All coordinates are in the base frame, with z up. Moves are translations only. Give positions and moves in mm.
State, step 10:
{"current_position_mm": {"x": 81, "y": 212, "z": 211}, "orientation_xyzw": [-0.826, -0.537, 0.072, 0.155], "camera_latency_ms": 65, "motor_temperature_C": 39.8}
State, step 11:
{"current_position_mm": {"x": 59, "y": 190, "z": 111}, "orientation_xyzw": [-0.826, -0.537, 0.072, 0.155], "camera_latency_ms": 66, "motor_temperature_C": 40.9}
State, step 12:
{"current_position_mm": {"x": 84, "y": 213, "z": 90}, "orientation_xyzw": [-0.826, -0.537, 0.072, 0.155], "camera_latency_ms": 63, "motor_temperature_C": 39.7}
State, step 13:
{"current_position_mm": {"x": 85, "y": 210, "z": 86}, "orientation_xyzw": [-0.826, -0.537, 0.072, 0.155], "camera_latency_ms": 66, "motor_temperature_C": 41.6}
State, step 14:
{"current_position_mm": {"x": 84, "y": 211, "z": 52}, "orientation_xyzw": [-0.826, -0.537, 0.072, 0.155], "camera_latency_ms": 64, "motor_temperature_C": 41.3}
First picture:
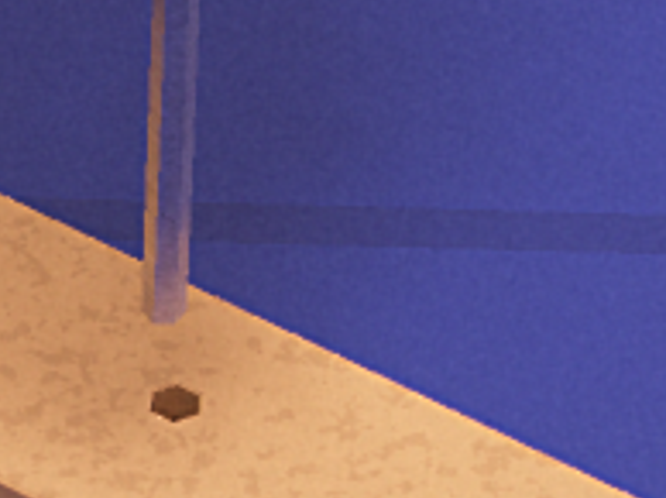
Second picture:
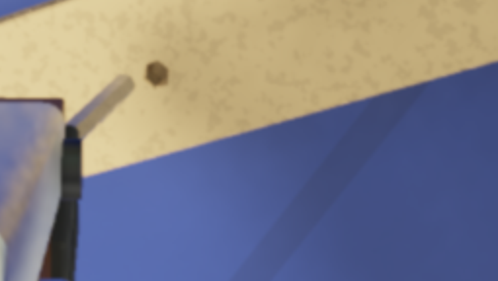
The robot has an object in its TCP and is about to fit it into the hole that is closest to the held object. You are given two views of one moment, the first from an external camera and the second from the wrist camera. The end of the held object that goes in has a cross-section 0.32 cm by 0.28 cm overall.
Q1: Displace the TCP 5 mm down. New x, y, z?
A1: {"x": 84, "y": 211, "z": 47}
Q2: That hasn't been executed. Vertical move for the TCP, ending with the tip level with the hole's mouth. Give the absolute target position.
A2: {"x": 84, "y": 211, "z": 42}
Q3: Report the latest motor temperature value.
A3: 41.3 C
